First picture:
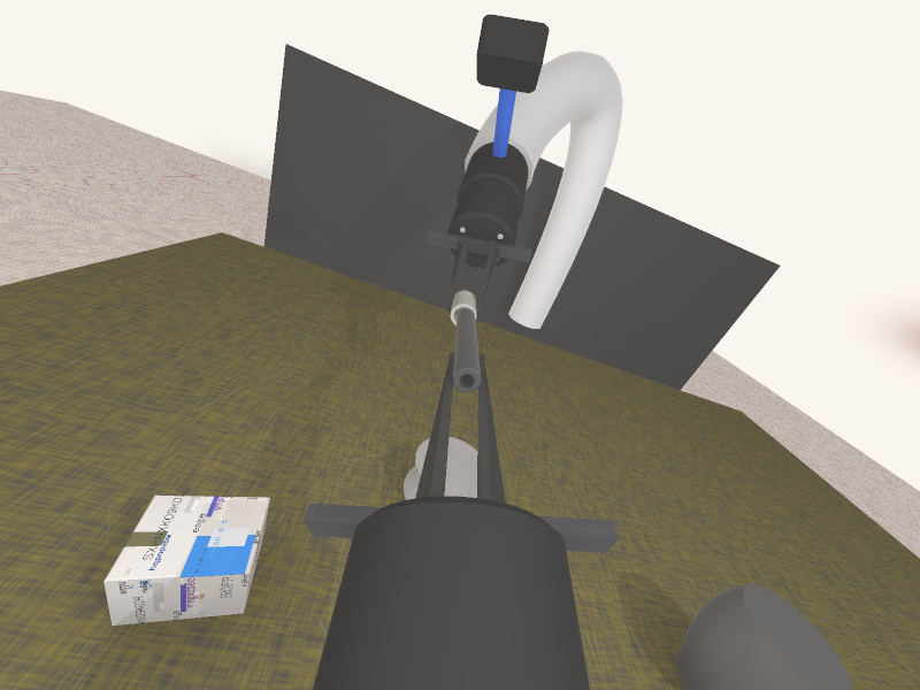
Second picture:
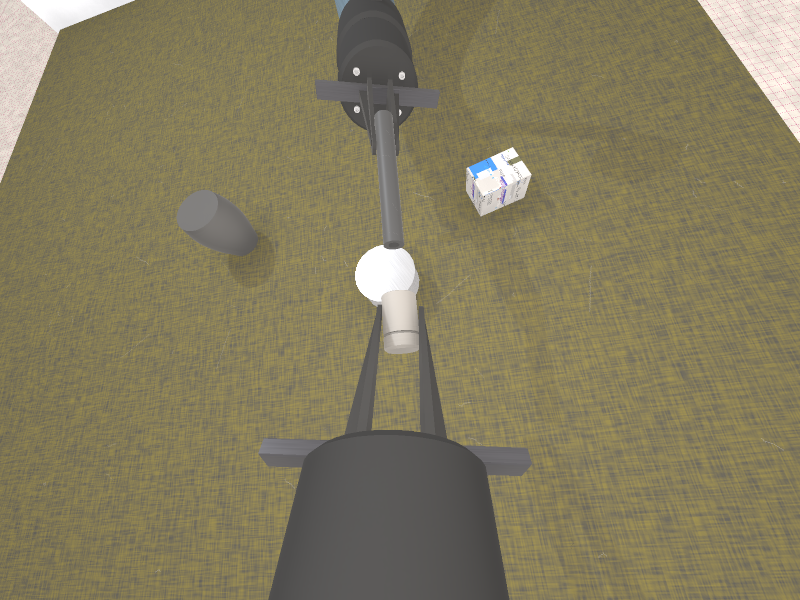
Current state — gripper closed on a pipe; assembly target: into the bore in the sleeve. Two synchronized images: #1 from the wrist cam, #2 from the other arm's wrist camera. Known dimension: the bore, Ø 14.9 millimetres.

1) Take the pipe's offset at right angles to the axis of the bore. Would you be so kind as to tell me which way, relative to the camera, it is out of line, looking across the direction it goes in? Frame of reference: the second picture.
Toward the camera
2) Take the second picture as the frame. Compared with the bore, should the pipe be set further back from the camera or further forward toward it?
Further back
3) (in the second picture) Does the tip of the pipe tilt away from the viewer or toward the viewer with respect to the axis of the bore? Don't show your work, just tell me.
away
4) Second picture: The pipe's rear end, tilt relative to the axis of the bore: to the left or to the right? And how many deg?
0°
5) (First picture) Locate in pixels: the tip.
(466, 316)
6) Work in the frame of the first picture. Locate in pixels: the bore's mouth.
(463, 316)
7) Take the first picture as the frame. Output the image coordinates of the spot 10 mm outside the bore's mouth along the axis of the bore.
(463, 321)
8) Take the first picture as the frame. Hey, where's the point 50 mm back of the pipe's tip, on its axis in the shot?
(466, 344)
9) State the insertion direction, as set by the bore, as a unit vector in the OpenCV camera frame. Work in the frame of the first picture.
[0.03, -0.48, 0.88]
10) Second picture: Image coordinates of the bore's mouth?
(398, 296)
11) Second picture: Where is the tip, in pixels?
(393, 245)
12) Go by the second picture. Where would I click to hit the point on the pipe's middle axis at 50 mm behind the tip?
(387, 170)
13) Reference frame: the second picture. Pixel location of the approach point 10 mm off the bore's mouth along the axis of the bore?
(397, 280)
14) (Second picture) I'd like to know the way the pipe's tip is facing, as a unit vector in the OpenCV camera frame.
[0.08, 0.97, -0.24]
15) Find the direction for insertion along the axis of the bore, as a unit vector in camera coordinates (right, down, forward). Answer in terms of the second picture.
[0.08, 0.93, -0.35]
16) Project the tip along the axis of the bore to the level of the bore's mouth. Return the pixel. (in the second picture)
(397, 288)
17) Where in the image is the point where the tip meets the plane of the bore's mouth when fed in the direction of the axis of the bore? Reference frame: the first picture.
(466, 302)
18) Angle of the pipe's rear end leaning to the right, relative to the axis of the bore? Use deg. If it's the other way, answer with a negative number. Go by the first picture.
1
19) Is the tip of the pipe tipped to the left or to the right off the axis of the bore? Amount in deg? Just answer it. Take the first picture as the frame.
left, 1°
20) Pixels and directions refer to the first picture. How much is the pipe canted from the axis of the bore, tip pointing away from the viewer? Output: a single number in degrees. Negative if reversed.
6
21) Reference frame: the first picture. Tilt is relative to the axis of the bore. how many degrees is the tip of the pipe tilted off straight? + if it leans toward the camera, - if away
-6°
